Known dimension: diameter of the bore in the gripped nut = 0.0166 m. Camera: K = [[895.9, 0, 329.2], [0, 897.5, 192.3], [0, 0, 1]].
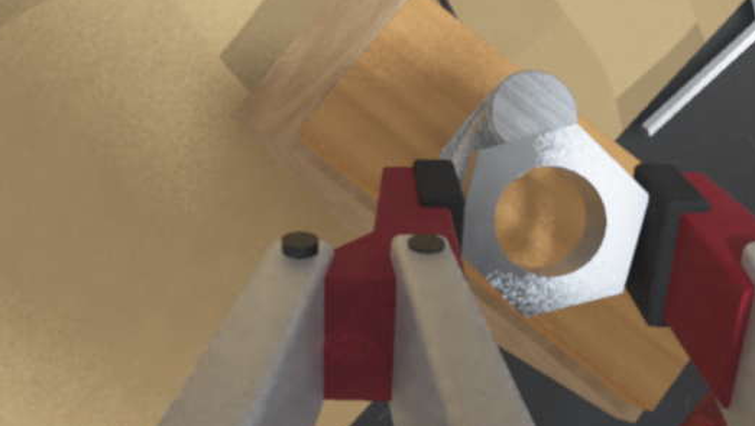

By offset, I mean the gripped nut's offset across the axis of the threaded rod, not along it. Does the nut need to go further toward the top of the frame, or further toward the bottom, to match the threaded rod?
Further toward the top
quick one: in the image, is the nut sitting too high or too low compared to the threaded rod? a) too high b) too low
b
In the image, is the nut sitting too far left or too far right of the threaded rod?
Left
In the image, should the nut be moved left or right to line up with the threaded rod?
Right
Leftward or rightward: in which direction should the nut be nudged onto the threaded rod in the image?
Rightward
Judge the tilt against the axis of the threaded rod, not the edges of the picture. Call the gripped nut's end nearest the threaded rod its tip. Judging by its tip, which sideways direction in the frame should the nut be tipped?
Left
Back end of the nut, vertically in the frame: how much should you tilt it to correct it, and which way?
10°, up
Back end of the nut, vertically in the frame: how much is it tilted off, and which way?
10°, down
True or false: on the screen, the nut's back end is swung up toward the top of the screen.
False
